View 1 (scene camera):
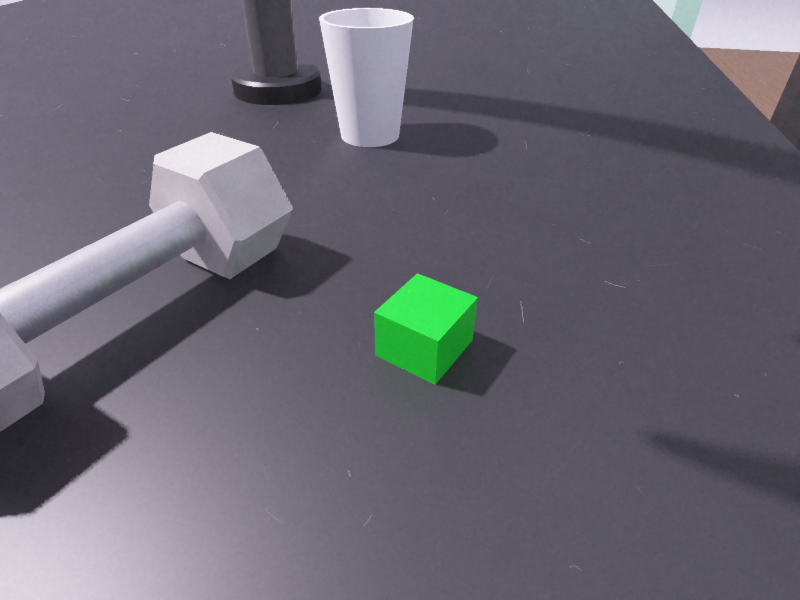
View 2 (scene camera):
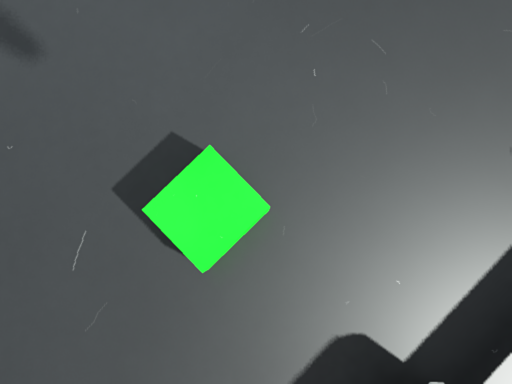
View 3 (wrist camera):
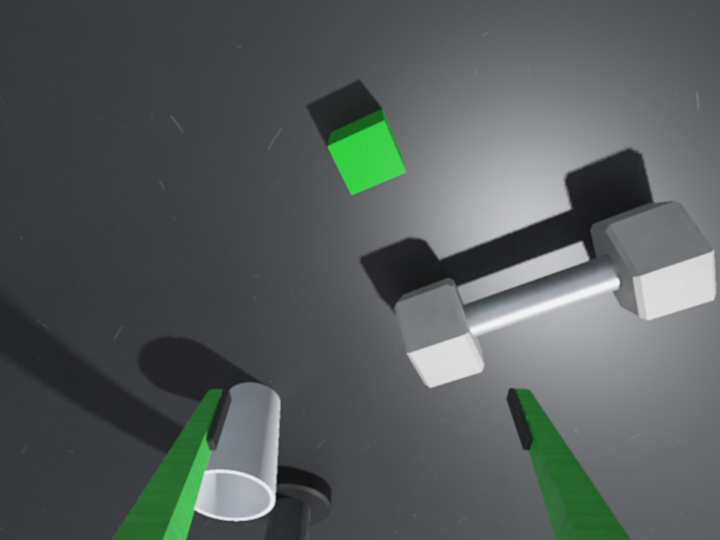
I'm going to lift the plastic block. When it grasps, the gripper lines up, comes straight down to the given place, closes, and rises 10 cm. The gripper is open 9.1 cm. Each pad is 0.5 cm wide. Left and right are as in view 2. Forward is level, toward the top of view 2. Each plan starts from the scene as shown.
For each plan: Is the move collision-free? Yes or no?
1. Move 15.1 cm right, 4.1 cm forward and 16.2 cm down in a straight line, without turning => No
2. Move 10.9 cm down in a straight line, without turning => Yes
